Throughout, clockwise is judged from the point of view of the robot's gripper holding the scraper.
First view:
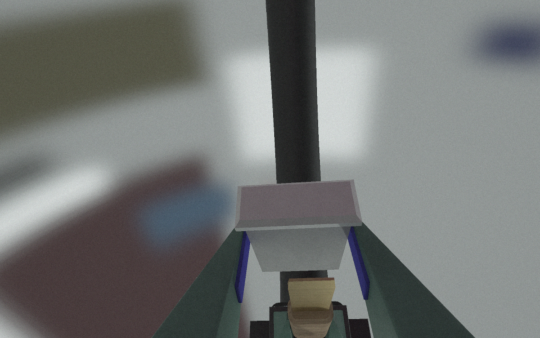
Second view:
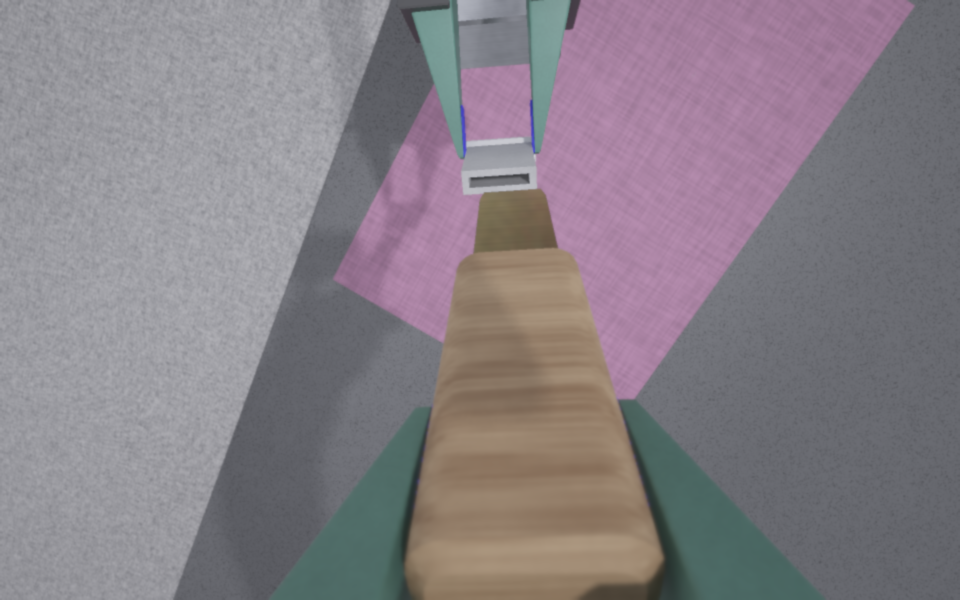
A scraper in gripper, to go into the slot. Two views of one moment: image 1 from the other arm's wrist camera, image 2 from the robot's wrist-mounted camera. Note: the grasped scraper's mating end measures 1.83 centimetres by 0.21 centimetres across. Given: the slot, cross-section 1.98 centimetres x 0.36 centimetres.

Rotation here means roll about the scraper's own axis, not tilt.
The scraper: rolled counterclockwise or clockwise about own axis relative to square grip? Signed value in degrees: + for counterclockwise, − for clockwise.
0.0

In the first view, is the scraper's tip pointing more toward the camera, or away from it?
Toward

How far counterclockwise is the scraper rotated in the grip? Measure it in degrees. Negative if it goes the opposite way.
0.0
